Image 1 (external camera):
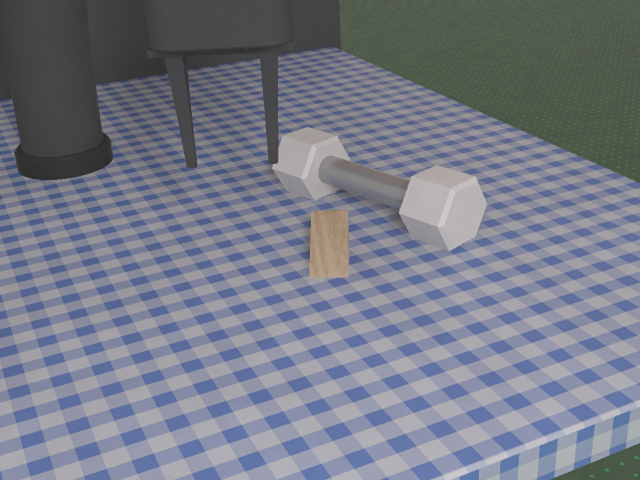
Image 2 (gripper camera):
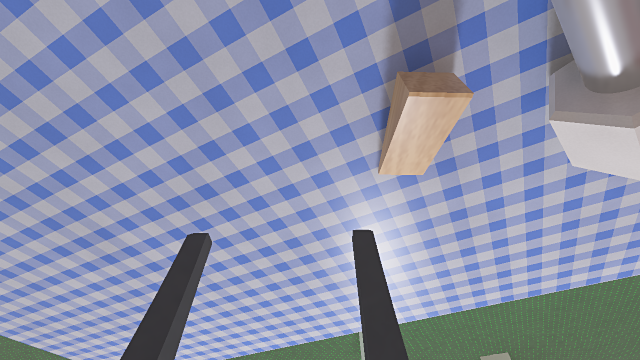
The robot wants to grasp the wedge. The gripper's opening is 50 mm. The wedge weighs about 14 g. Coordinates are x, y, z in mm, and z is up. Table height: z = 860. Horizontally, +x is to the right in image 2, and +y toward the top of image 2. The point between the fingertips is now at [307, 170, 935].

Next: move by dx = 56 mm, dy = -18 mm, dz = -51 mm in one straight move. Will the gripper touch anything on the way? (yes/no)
no
